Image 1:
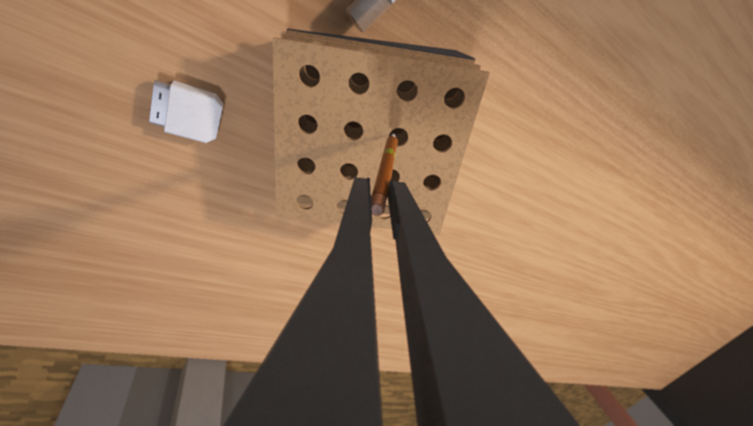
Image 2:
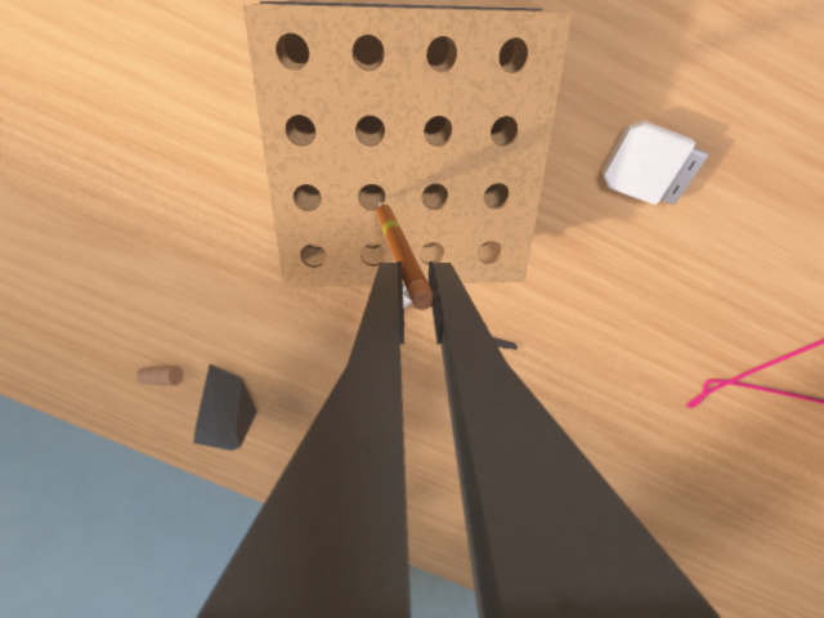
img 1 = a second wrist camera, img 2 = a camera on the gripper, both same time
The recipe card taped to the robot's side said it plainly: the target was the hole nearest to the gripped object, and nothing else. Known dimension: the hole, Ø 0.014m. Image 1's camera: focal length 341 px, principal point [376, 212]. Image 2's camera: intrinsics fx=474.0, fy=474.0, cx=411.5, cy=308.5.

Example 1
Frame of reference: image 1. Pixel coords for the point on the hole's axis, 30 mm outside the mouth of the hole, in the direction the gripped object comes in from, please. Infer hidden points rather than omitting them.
[400, 154]

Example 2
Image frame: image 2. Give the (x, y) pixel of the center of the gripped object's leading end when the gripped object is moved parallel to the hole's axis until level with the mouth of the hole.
[379, 201]

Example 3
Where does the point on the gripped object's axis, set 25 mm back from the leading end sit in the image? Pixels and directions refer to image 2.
[388, 220]

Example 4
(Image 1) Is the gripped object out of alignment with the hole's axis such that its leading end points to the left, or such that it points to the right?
Right

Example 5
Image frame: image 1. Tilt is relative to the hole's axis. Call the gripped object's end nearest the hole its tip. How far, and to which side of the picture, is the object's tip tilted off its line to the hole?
7° to the right

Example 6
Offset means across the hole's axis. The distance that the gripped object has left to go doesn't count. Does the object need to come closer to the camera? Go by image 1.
No.

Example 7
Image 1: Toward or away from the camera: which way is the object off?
Toward the camera

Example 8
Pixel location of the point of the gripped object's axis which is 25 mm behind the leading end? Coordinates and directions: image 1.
[390, 148]

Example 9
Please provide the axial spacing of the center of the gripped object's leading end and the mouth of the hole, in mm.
1

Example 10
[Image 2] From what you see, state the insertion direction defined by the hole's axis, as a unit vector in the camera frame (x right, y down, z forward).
[-0.09, -0.54, 0.83]

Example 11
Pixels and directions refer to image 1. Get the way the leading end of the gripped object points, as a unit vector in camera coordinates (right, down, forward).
[0.12, -0.55, 0.83]

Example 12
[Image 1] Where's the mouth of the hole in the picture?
[398, 137]

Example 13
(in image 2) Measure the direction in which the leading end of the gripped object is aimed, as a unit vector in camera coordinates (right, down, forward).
[-0.21, -0.52, 0.83]

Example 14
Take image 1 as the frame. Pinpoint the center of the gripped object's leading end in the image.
[393, 134]

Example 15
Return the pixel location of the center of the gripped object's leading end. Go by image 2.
[379, 202]

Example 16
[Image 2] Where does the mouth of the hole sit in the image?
[372, 197]

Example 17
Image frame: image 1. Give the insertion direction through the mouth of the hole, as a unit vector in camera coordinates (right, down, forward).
[0.00, -0.55, 0.83]

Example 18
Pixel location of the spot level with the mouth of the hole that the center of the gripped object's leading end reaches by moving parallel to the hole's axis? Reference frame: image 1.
[393, 133]

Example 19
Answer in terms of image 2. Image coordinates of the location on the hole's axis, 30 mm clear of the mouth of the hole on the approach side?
[373, 220]

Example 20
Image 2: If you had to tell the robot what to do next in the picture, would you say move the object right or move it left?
I'd say move it left.

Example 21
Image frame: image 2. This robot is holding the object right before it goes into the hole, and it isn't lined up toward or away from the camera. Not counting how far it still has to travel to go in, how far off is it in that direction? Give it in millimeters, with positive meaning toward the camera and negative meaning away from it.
-2 mm

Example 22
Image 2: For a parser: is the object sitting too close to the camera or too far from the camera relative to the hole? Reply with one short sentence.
It is too far from the camera.
